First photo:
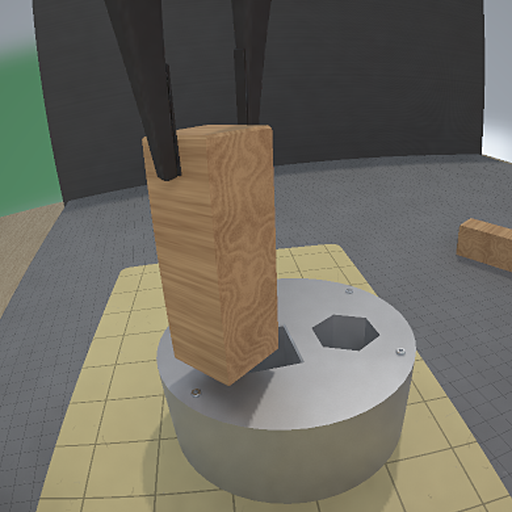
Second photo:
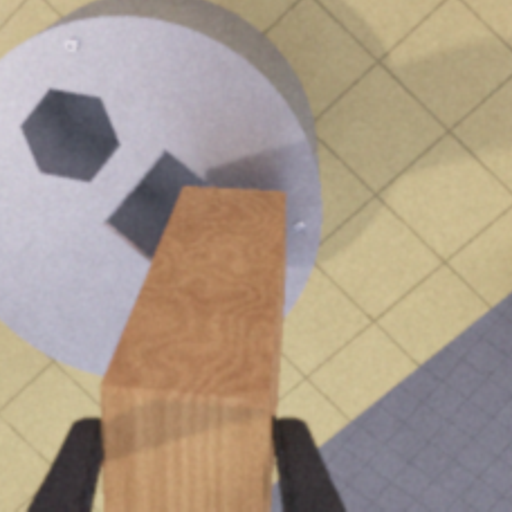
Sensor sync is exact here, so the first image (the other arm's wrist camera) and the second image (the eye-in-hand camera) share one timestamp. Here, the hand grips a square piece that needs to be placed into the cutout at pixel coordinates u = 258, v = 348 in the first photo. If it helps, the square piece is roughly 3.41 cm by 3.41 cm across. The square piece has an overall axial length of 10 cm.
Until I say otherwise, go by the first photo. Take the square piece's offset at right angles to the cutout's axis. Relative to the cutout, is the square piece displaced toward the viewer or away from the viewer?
Toward the viewer
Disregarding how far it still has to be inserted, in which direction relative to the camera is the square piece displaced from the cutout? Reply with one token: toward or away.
toward
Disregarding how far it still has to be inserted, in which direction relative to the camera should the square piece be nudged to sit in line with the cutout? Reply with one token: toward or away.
away
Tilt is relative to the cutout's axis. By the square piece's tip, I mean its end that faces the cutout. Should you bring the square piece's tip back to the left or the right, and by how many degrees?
The right, 2°
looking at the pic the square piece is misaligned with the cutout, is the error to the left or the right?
to the left
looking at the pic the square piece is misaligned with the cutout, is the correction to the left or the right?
to the right
